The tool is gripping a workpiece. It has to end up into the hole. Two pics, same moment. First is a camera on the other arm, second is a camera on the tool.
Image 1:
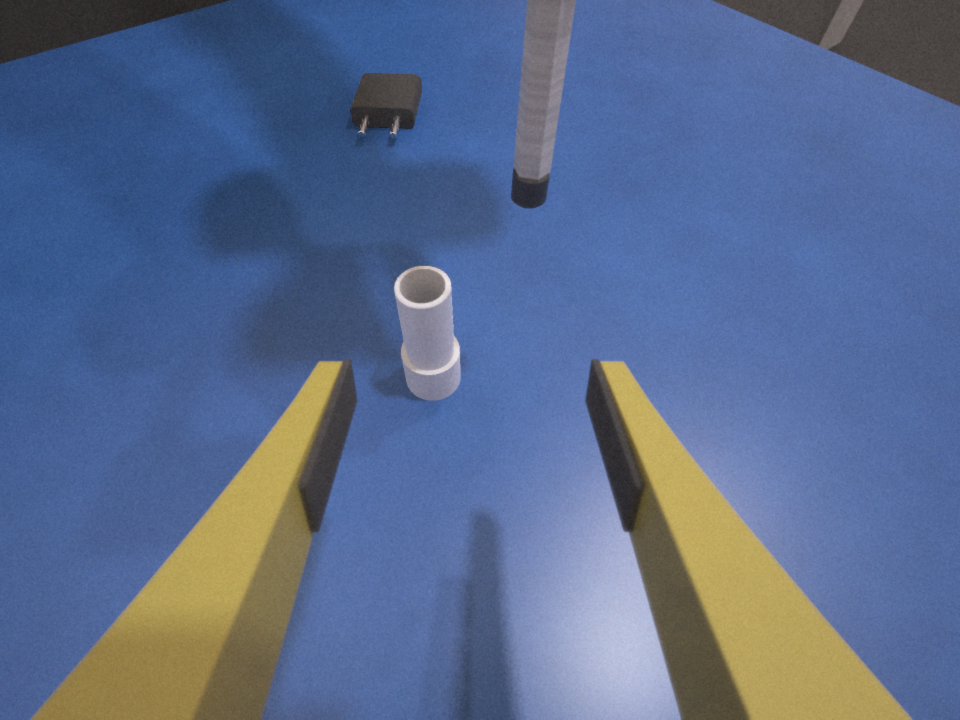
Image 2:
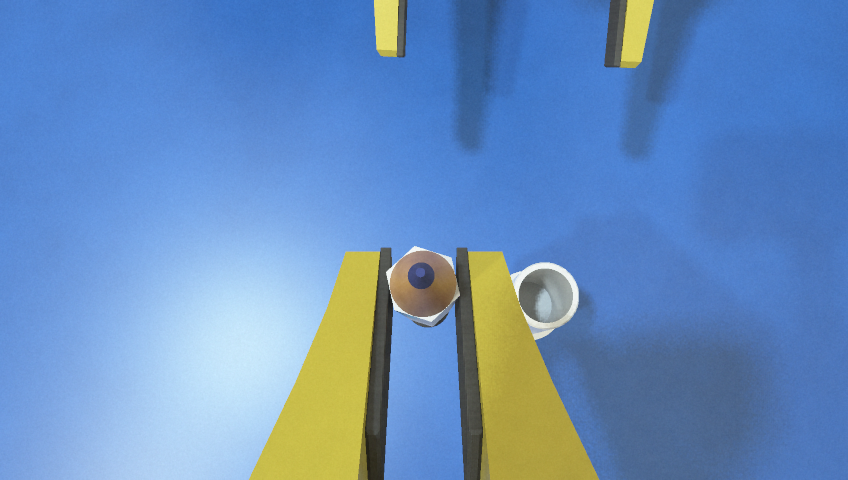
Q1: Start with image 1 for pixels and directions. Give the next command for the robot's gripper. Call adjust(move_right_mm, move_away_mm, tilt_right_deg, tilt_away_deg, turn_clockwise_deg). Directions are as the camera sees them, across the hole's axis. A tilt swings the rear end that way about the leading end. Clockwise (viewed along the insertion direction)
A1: adjust(-33.0, -6.8, -1, -2, 0)
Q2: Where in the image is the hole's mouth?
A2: (422, 285)
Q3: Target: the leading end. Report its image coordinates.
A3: (528, 199)
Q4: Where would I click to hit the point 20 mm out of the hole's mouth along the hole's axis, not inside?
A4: (417, 240)
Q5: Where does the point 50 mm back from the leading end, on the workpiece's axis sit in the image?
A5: (550, 4)
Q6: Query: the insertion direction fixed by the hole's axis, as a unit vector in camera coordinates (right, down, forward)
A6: [0.00, 0.57, 0.82]
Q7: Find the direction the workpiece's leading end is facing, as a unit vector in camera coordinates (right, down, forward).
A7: [-0.01, 0.60, 0.80]
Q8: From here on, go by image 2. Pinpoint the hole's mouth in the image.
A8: (545, 295)
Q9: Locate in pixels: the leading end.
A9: (428, 306)
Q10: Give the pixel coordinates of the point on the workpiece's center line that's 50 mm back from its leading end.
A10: (425, 295)
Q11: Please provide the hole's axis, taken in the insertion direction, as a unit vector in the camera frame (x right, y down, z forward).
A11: [0.00, 0.16, 0.99]
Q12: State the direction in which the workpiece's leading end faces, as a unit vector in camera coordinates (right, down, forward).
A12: [0.01, 0.12, 0.99]
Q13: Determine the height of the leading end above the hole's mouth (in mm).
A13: 29.5 mm
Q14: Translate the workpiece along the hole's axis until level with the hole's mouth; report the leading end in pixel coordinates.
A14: (427, 313)
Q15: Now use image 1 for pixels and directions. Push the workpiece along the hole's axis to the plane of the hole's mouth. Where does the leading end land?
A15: (520, 270)
